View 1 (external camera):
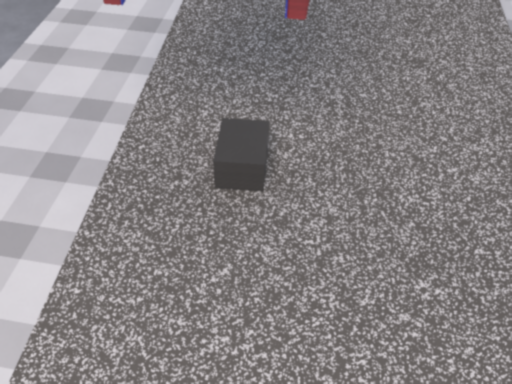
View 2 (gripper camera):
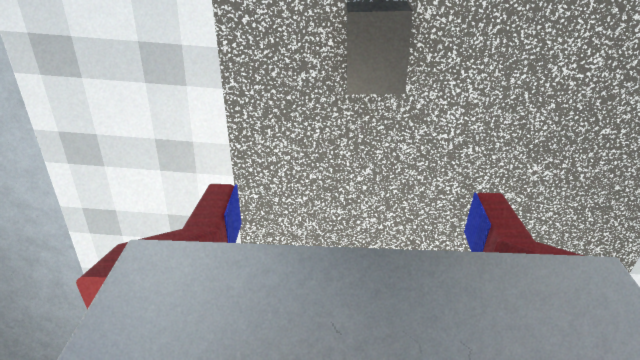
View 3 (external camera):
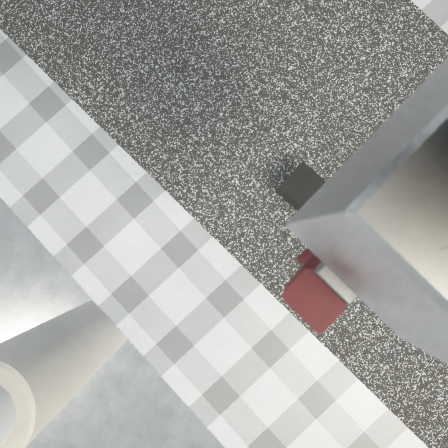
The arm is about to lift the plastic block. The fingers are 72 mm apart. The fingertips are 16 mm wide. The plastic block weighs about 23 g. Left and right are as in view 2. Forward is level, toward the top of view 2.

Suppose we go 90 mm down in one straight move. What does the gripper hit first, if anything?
Nothing
